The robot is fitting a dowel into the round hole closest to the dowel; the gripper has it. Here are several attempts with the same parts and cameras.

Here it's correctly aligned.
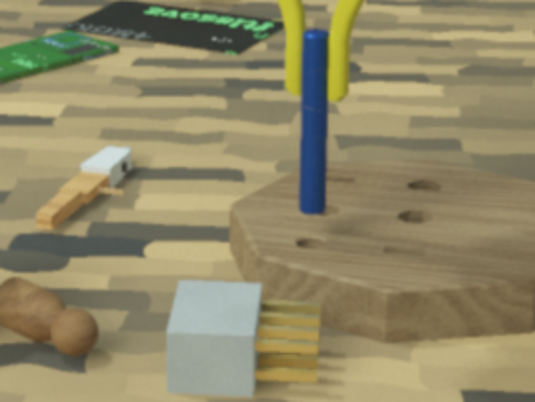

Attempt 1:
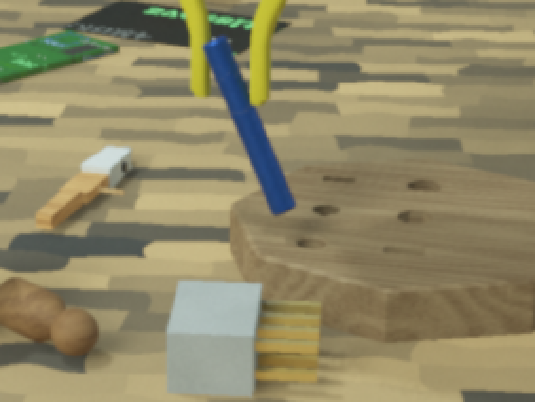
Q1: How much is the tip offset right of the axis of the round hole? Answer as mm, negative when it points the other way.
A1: -7.7

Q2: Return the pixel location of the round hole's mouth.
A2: (311, 242)

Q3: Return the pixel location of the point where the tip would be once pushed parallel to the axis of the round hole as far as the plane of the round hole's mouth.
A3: (284, 238)

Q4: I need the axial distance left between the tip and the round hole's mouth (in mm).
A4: 8.5 mm

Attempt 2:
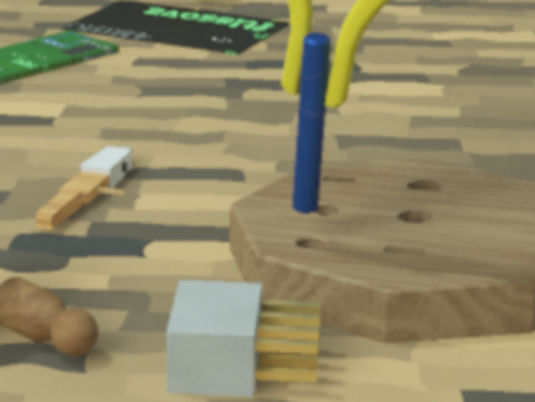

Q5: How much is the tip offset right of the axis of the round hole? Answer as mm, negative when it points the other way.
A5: -2.0

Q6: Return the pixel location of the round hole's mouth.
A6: (311, 242)

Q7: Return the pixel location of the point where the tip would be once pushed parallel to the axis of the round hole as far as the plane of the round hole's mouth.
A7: (304, 243)

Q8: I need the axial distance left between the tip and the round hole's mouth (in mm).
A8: 10.5 mm
